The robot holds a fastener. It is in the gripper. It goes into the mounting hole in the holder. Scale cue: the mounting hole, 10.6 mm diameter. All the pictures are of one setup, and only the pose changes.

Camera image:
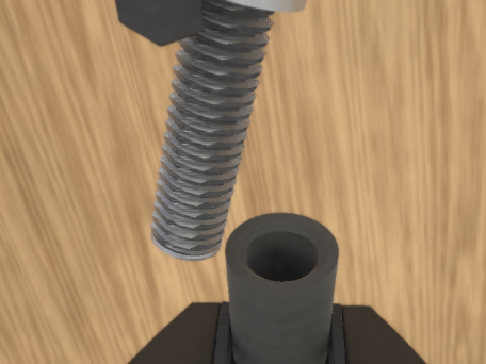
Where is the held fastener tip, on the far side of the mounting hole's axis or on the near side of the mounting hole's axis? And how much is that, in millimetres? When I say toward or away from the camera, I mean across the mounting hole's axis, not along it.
near side, 0.4 mm
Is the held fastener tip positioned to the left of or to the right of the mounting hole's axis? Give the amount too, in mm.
left, 13.4 mm
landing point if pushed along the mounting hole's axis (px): (187, 255)
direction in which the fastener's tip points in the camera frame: [-0.26, 0.75, 0.62]

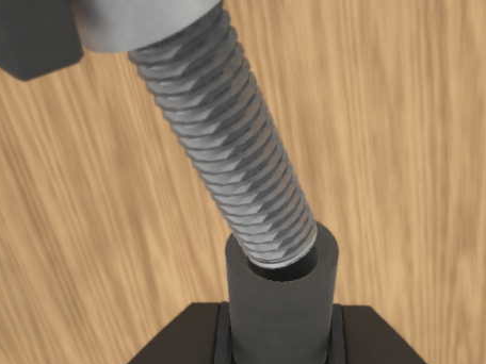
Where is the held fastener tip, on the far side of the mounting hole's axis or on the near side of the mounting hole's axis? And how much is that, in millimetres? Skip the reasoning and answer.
near side, 6.0 mm
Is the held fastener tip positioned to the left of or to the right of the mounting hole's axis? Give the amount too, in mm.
left, 0.1 mm
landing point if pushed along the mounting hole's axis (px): (280, 279)
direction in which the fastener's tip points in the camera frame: [0.32, 0.54, 0.78]
